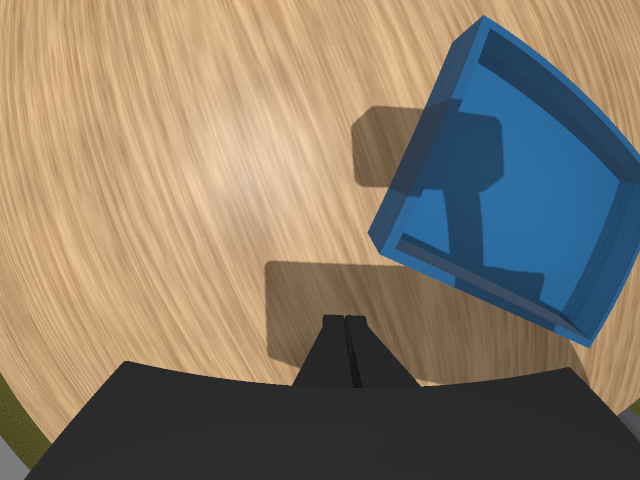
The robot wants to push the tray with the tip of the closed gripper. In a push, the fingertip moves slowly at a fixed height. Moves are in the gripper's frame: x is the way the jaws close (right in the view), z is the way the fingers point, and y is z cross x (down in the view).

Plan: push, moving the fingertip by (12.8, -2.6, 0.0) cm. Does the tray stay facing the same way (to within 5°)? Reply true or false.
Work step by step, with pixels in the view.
The push goes from (343, 328) to (588, 273).
In the view, it goes mostly right.
The center of mass is at (538, 202). Projected to the push's height, it's at (547, 204).
The push's line passes below the center of mass.
Pushing right, below the center of mass, turns it counterclockwise.
Answer: false
